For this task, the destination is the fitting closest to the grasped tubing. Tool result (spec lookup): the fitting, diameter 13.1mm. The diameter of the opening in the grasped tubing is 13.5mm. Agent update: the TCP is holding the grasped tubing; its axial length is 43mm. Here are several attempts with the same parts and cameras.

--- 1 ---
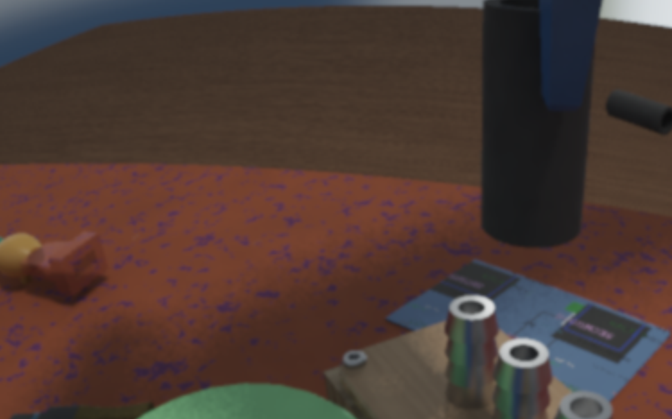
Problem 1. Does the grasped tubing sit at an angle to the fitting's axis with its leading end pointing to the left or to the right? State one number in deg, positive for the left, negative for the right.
0
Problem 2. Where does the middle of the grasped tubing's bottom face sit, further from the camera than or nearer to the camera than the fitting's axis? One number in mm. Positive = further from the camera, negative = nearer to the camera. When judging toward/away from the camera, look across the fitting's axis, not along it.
0.0
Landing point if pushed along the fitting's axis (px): (524, 352)
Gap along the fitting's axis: 29.7 mm

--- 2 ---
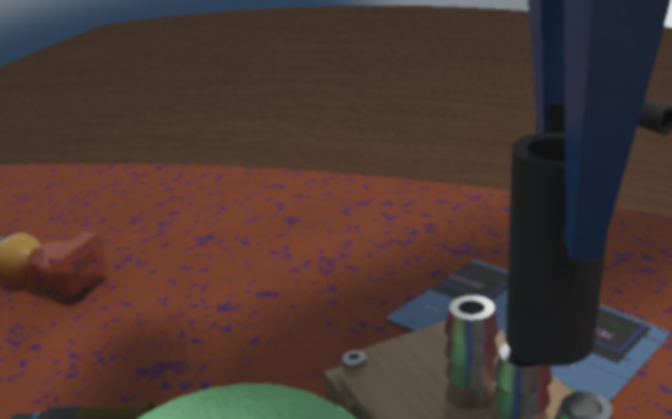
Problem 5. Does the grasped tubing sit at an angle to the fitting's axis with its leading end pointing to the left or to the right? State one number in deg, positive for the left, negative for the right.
0
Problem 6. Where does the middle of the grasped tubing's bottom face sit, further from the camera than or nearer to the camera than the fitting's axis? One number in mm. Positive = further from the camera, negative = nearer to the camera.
1.6
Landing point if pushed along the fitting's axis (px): (549, 350)
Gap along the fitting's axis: 2.5 mm
